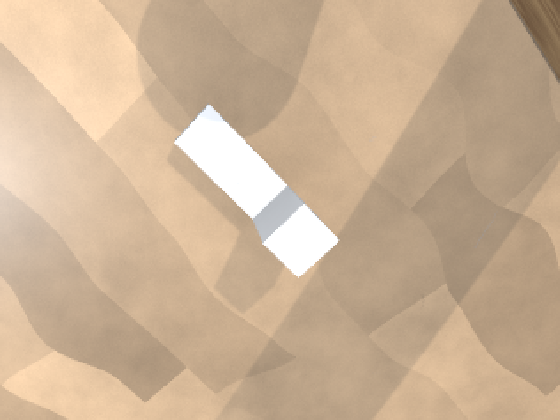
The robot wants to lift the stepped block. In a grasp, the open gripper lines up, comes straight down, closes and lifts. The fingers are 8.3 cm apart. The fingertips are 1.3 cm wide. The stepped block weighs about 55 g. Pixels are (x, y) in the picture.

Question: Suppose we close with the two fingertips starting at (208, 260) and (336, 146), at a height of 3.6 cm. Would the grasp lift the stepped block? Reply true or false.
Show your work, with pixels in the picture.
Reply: Way in: clear.
The fingers overlap it by 2.5 cm from their tips.
Width at the pads: 2.5 cm
Once gripped, the pads press on it head-on.
Weight: about 55 g
Center of mass: (267, 201), 0.3 cm horizontally from the middle of where it's gripped
The pads can hold that.
Answer: true
